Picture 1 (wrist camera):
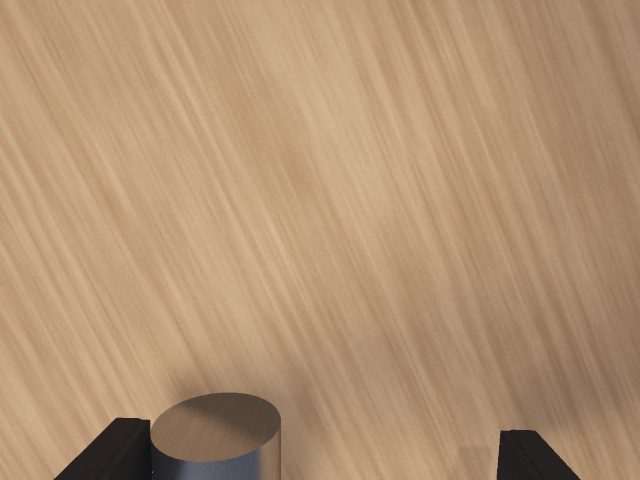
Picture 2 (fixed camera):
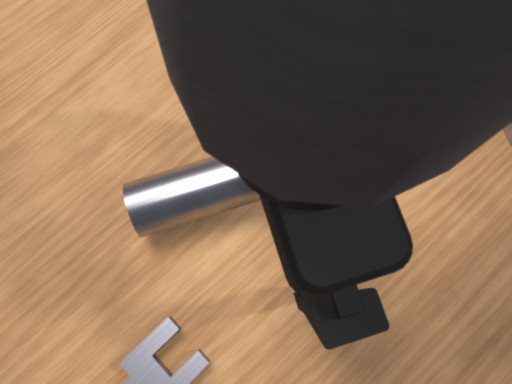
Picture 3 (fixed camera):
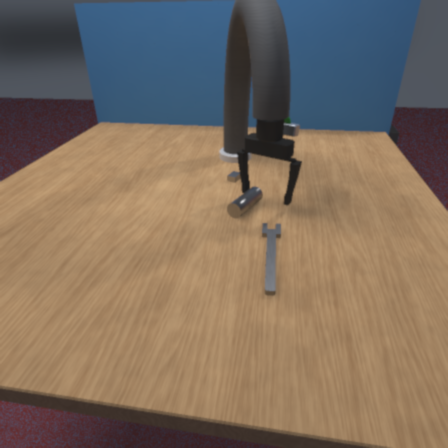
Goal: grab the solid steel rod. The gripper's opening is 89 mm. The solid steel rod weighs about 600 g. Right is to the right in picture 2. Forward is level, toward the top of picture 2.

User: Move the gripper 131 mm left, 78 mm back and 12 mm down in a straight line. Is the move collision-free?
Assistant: No.
